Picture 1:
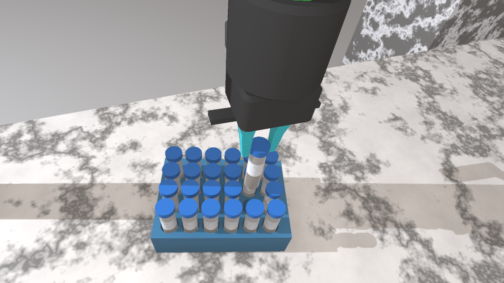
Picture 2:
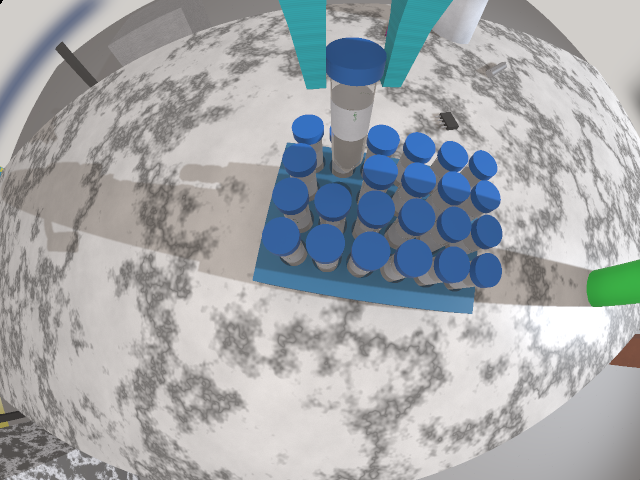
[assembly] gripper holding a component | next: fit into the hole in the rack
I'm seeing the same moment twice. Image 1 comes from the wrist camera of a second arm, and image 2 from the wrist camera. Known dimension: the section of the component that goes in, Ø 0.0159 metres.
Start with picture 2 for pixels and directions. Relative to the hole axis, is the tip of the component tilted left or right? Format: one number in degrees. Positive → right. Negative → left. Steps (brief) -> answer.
Tip at [346, 169]
50 mm back along its center line: [351, 108]
If it were straight, that would be at [352, 108]
The difference has a component of 1.5 px left
At about 2.59 px/mm, that's 1.5 / 2.59 = 0.6 mm
Its top leans asin(0.6 / 50) = 1° that way, so its tip points right
Answer: 1
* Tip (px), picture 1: [249, 189]
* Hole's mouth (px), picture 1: [249, 206]
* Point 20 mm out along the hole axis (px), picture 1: [251, 198]
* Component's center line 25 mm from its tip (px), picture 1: [252, 177]
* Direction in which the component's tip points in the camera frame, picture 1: [-0.12, 0.65, 0.76]
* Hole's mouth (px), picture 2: [337, 194]
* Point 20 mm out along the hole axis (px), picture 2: [338, 181]
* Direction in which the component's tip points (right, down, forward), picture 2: [0.02, 0.22, 0.98]
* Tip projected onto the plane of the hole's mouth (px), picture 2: [343, 195]
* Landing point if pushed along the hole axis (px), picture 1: [246, 206]
